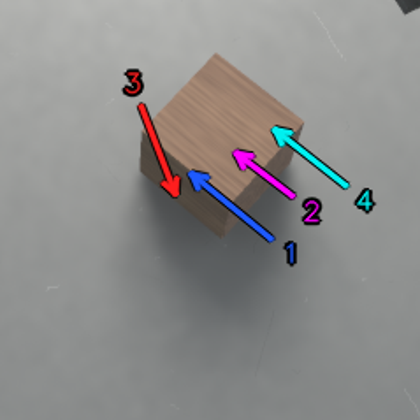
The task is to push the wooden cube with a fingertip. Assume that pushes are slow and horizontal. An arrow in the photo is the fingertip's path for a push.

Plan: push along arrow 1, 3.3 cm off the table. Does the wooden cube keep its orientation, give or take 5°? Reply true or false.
false
